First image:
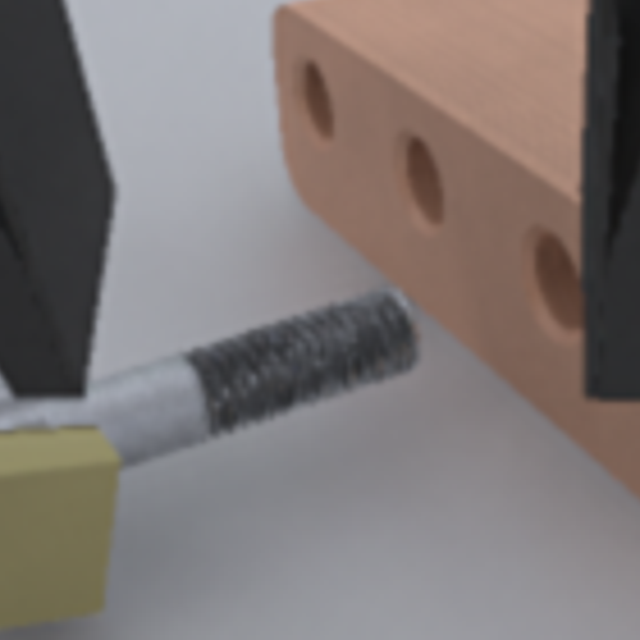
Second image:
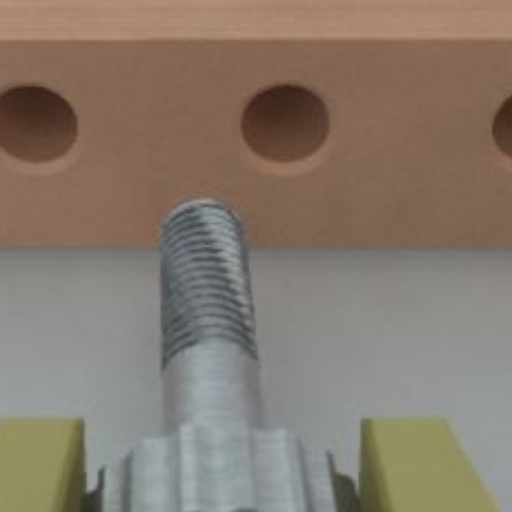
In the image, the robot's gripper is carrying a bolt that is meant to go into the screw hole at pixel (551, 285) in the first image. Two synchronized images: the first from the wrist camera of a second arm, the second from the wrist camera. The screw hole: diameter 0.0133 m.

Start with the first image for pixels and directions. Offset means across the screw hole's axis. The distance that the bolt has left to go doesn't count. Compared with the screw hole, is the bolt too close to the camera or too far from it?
Too far

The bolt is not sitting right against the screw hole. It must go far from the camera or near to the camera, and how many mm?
Near to the camera, by 14.1 mm.

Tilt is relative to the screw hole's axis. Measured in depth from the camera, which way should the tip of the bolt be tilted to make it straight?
Toward the camera

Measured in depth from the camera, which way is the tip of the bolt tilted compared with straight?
Away from the camera

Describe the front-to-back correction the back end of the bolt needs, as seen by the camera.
Leaning away from the camera
